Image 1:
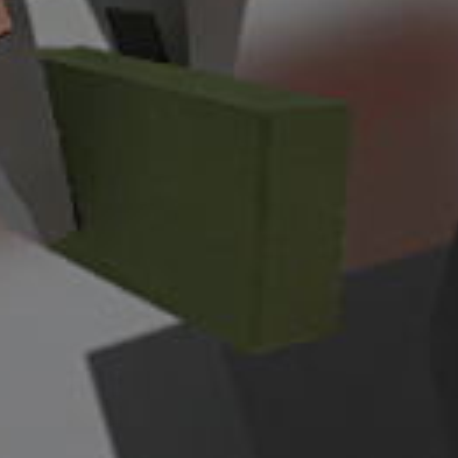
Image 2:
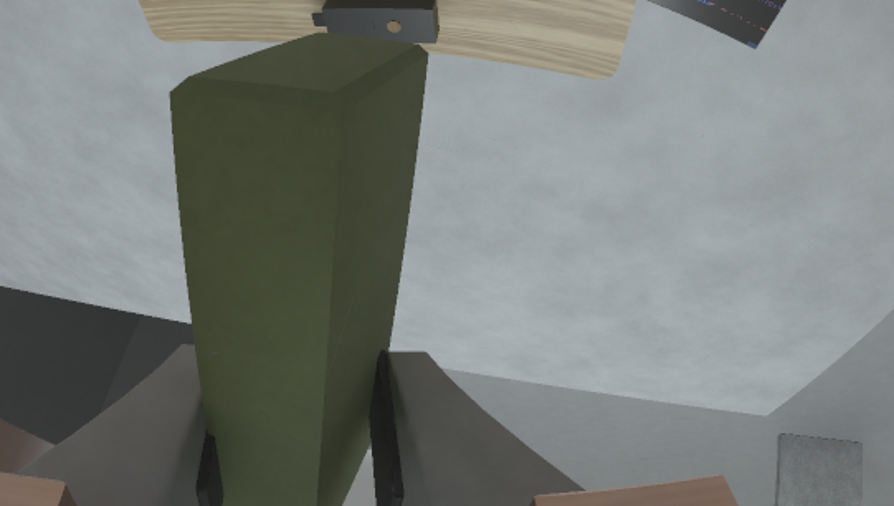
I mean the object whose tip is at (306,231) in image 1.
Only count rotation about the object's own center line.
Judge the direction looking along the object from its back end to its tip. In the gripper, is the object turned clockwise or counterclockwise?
counterclockwise
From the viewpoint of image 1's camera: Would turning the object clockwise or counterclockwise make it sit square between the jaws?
counterclockwise
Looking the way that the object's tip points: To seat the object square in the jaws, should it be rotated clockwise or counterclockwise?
clockwise
